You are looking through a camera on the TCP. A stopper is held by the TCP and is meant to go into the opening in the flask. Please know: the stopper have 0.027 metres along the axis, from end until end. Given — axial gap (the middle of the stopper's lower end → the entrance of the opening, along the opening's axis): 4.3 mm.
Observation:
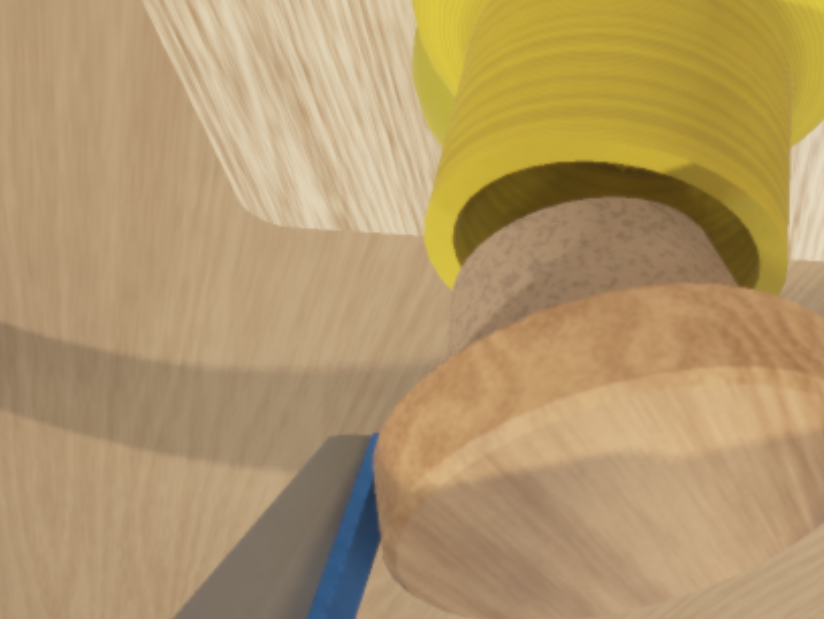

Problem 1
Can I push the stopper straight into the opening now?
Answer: No. Tilt the stopper's back end 18 degrees left and 4 degrees away from the camera, pivoting on its leading end. Move the stopper 1.9 mm right and 1.3 mm away from the camera. Then push it straight in.
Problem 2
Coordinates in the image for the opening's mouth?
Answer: (608, 261)
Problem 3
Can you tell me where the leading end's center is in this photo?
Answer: (586, 285)
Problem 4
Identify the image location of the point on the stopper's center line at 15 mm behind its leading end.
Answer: (617, 408)
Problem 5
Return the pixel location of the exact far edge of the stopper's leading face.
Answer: (579, 358)
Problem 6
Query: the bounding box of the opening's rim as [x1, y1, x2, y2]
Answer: [452, 161, 759, 342]
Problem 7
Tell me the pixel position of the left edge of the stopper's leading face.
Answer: (451, 300)
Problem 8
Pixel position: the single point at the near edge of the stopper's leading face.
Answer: (594, 198)
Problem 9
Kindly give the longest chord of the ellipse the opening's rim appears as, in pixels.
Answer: 308
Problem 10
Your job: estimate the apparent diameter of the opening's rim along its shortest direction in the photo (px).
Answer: 178
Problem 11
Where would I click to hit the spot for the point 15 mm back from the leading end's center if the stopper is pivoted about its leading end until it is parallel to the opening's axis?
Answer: (567, 414)
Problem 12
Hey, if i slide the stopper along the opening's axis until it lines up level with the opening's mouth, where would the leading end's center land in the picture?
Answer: (591, 251)
